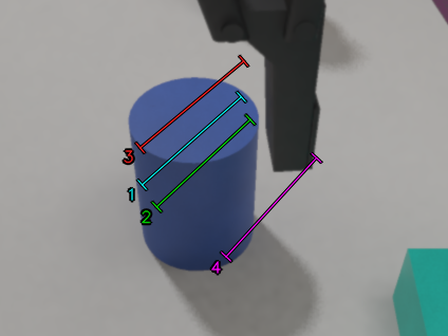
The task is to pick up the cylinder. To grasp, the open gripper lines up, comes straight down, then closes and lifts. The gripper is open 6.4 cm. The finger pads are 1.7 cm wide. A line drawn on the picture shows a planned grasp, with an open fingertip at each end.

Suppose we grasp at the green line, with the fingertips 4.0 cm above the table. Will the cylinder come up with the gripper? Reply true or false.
true
